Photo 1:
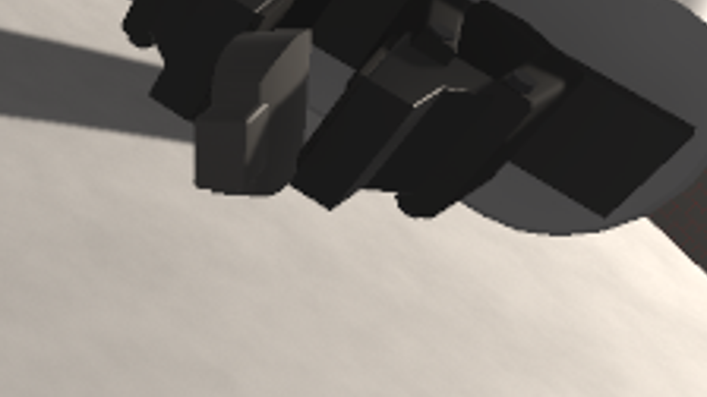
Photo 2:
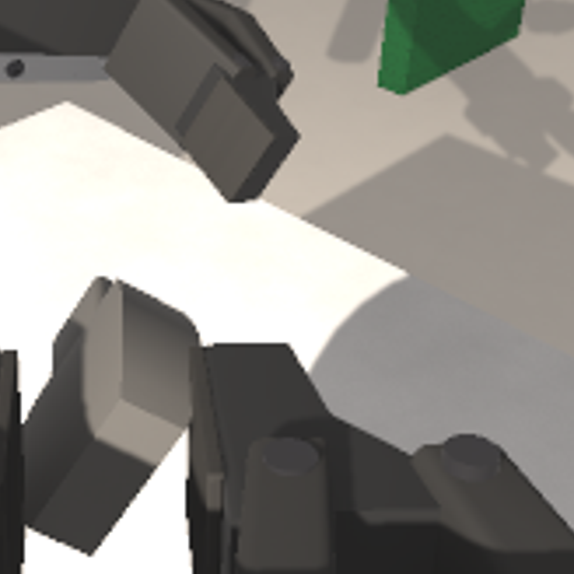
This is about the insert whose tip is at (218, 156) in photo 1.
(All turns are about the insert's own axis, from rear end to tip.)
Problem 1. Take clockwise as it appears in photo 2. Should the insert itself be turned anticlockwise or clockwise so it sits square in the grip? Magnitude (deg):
anticlockwise, 31°

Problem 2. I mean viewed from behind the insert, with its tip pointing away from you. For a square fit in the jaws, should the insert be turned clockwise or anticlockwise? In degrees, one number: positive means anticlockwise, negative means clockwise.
31

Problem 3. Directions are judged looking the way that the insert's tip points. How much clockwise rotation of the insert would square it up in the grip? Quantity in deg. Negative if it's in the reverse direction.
-31

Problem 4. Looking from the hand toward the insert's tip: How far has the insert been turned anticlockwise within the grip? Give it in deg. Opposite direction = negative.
-31
